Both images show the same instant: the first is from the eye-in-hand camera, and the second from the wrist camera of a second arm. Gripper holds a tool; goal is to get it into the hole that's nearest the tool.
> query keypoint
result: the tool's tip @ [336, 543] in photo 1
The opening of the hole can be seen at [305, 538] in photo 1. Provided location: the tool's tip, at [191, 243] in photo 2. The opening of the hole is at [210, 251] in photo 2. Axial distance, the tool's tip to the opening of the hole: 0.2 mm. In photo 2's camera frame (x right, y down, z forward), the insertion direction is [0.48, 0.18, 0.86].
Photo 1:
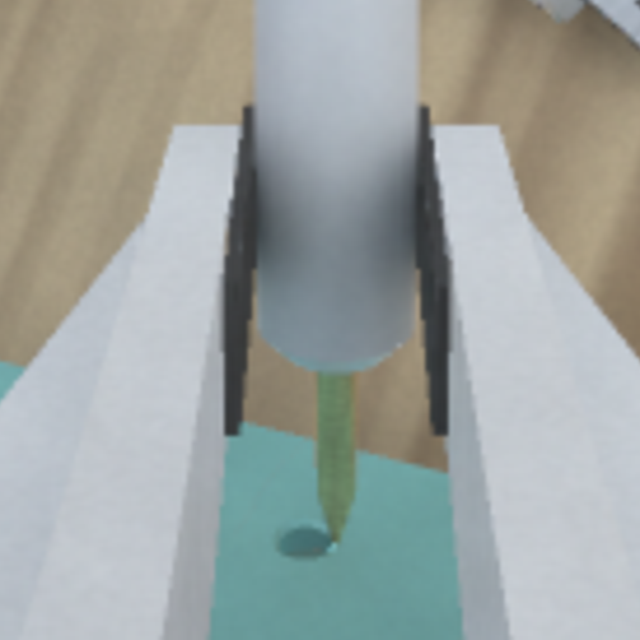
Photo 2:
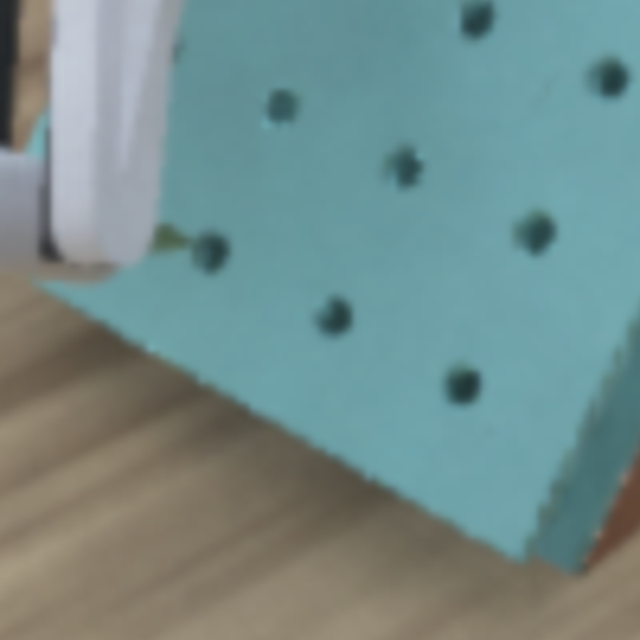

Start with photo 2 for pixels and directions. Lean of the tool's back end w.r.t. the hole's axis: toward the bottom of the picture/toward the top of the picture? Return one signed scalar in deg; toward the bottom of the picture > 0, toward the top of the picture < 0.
5
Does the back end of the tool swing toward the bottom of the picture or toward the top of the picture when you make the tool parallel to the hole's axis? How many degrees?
5 degrees up
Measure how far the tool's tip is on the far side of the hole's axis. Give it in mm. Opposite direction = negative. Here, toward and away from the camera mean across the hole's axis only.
2
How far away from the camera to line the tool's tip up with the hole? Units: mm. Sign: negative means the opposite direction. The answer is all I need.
-2
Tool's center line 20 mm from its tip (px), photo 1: [336, 302]
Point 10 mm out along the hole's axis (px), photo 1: [303, 427]
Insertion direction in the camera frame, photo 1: [0.01, 0.94, 0.35]
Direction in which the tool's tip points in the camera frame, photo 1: [0.00, 0.97, 0.26]
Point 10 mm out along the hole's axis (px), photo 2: [157, 233]
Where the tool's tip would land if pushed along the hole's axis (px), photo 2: [192, 243]
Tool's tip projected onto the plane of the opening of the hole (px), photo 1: [336, 545]
